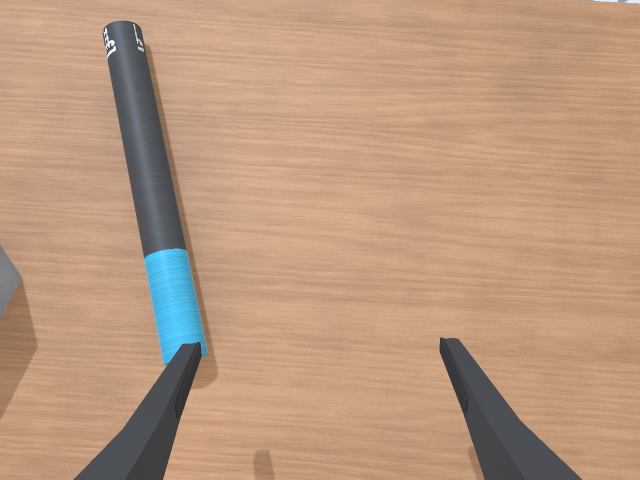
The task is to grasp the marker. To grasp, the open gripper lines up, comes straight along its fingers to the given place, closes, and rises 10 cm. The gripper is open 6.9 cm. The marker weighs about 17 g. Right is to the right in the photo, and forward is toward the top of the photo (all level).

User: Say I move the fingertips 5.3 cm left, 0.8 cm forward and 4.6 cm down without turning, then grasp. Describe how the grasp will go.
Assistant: It's held firmly, and lifts cleanly.
